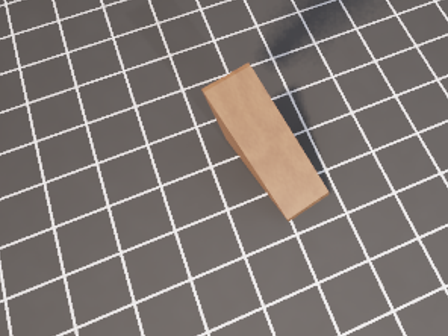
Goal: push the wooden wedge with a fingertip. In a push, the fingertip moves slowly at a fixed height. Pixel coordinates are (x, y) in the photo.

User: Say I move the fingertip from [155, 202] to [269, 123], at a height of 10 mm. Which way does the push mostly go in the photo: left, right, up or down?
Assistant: right

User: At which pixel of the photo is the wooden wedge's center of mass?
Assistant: [262, 139]

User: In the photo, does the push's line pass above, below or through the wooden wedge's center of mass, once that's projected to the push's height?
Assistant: Above it

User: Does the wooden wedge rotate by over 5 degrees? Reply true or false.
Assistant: true
